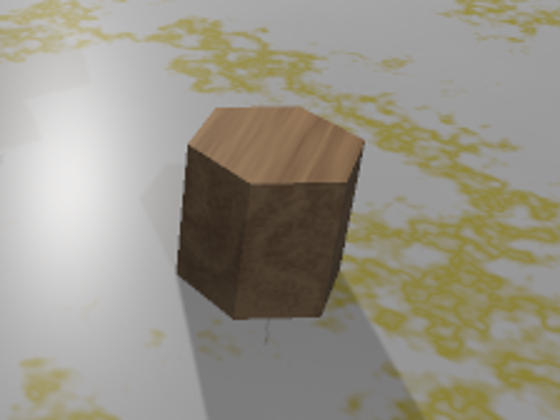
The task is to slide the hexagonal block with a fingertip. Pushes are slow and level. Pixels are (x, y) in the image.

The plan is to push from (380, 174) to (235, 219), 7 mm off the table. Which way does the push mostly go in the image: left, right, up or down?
left

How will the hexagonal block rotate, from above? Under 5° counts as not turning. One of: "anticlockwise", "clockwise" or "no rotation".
anticlockwise
